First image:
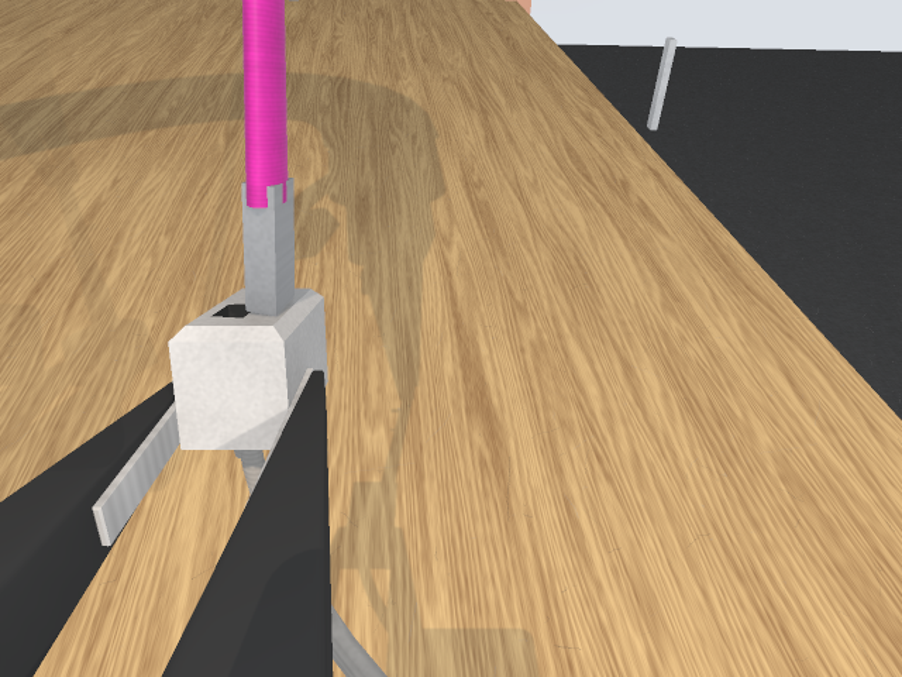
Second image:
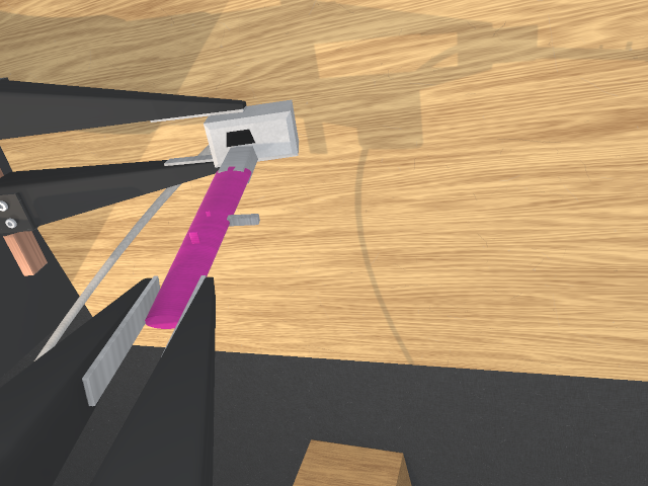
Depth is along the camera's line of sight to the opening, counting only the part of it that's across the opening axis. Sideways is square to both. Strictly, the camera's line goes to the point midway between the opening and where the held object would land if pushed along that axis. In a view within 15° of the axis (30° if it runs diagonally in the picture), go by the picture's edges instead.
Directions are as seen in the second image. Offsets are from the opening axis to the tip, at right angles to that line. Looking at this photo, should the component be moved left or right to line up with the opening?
It should be moved left.

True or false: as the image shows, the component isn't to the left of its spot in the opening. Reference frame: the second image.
True

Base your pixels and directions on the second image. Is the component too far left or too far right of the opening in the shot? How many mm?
Right, 3.0 mm

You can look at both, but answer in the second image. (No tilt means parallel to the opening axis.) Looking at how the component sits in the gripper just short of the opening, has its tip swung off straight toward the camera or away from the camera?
Its tip has swung 7° toward the camera.

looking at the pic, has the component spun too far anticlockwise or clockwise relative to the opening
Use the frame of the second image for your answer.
clockwise

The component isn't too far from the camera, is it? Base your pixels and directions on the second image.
Yes, it is.

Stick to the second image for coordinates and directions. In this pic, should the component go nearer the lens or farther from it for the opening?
Nearer

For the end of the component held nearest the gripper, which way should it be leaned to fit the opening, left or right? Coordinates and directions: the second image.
right

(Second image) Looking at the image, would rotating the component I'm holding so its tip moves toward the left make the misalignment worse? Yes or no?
No
